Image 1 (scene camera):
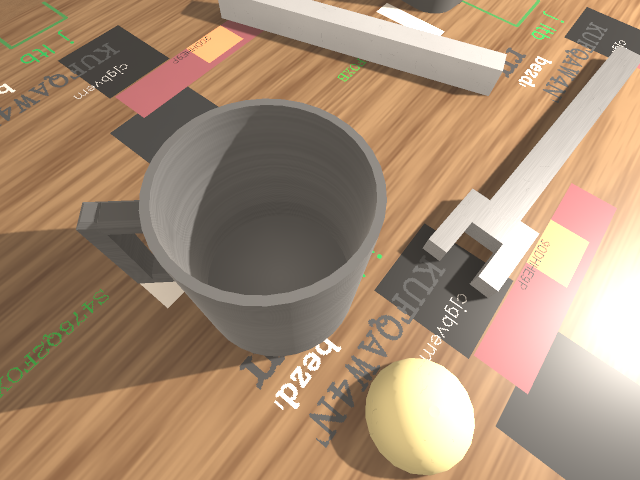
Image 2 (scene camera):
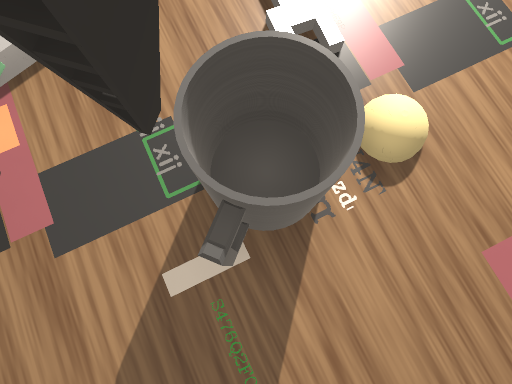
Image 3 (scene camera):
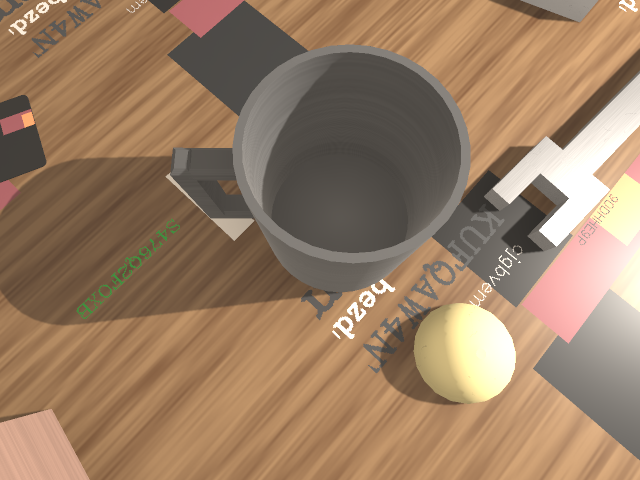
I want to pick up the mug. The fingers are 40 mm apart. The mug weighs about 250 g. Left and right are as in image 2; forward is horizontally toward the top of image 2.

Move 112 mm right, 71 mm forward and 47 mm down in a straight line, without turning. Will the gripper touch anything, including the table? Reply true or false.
false
